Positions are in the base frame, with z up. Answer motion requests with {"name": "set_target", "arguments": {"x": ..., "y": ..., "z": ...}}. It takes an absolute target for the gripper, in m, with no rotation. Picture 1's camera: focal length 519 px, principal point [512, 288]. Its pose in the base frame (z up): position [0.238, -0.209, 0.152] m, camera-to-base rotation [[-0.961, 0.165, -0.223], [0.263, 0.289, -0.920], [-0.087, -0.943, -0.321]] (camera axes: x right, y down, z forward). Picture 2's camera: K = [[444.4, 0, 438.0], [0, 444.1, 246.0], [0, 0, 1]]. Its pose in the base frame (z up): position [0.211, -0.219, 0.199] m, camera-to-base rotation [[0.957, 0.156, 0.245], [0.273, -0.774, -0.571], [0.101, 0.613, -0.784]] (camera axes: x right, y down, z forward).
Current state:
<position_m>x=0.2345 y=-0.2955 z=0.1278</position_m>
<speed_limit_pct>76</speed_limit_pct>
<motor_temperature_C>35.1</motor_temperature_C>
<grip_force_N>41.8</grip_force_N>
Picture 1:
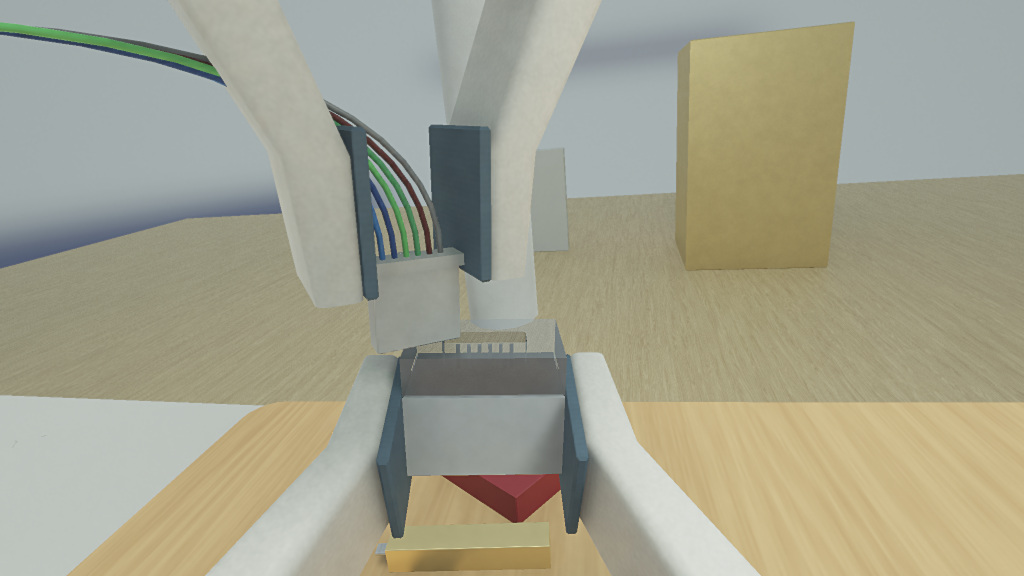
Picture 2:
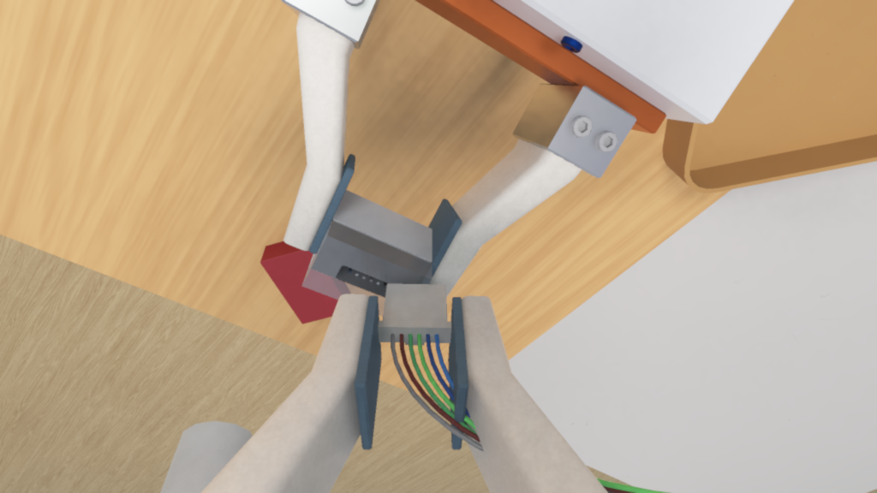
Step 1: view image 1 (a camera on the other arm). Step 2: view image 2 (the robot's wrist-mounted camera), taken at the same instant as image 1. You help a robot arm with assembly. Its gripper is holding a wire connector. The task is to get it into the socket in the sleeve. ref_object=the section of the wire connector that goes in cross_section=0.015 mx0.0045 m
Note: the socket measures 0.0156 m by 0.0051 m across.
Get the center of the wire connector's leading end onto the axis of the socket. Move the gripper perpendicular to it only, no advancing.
{"name": "set_target", "arguments": {"x": 0.2219, "y": -0.2976, "z": 0.1267}}
